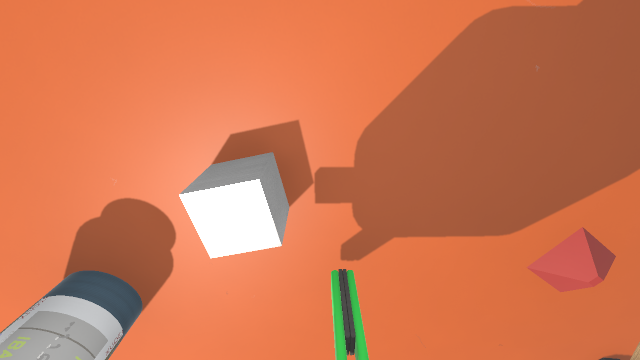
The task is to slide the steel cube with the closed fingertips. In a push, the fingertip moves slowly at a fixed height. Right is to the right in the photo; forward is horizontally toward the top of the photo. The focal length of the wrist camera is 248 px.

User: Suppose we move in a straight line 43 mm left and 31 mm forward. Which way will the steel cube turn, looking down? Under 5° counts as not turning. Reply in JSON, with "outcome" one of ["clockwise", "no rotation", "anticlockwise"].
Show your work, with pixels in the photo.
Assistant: The push goes from (341, 277) to (235, 219).
In the photo, it goes mostly left.
The center of mass is at (243, 202).
The push's line passes below the center of mass.
Pushing left, below the center of mass, turns it clockwise.
Answer: {"outcome": "clockwise"}
